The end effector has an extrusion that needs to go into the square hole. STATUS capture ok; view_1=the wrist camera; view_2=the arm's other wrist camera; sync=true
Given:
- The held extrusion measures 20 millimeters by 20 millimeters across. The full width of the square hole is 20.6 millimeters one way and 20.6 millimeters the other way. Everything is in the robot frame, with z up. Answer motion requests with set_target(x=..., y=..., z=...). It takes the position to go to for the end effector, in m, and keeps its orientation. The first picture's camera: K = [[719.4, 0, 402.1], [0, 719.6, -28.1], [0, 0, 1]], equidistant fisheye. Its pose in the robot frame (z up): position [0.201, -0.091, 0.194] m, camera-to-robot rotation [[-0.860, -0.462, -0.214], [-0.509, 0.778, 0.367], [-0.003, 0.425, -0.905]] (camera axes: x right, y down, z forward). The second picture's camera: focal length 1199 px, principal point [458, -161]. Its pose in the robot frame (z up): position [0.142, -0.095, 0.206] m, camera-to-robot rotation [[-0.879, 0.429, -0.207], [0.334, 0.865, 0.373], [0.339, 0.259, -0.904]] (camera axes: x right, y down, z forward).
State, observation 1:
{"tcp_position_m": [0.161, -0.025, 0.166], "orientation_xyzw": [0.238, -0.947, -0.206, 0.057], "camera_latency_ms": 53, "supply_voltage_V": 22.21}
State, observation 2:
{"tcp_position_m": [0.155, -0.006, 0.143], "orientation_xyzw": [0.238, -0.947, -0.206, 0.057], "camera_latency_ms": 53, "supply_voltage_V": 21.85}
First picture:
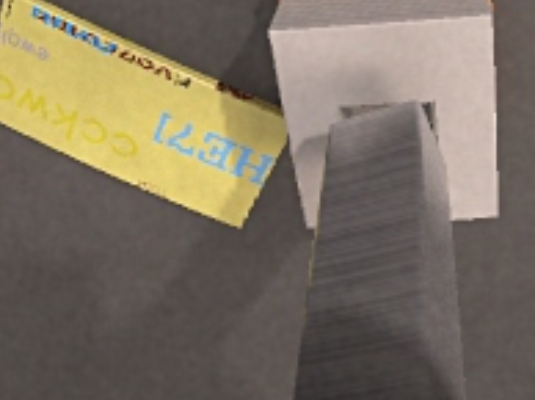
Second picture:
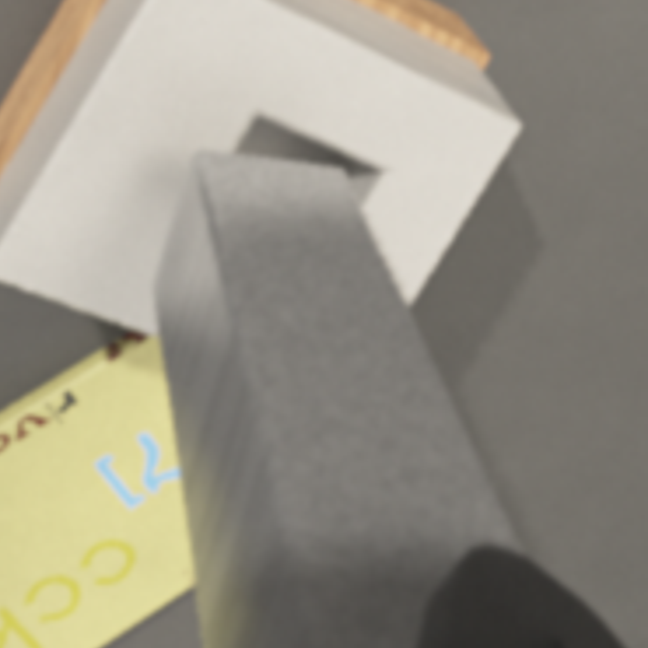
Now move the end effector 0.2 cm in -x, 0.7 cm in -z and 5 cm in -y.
set_target(x=0.153, y=-0.056, z=0.136)
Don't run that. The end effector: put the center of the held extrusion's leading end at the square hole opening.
set_target(x=0.151, y=0.001, z=0.132)
